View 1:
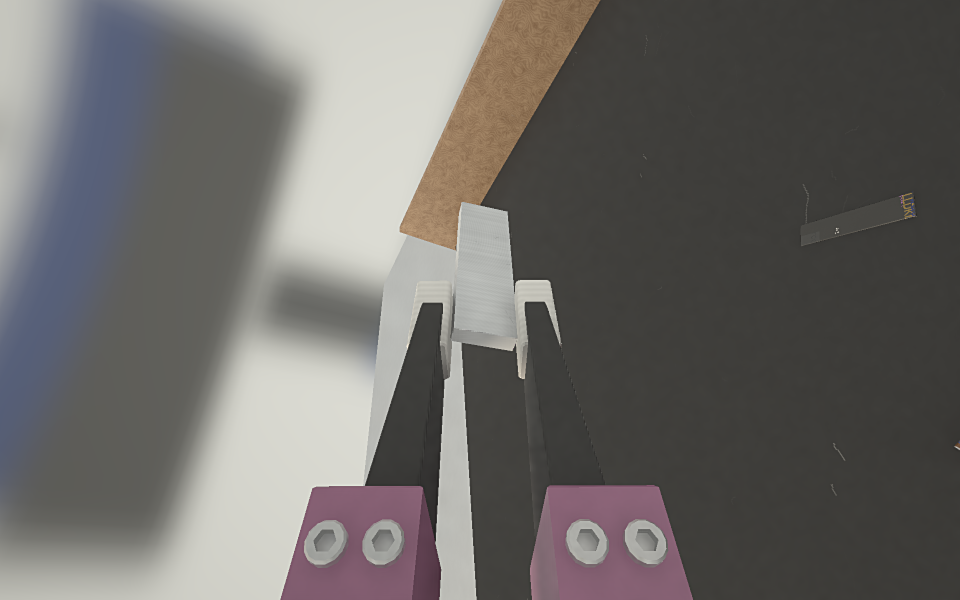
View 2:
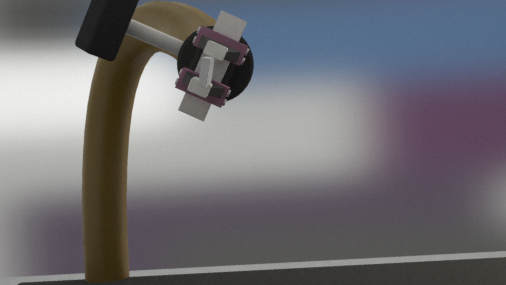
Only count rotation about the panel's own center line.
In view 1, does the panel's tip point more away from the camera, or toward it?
Away
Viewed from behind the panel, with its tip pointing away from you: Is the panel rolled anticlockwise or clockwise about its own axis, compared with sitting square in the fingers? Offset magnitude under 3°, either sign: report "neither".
Clockwise
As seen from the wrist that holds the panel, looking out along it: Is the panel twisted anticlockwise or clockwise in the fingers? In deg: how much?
Clockwise, 14.5°
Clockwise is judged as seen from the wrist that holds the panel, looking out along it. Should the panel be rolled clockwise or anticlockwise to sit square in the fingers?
Anticlockwise
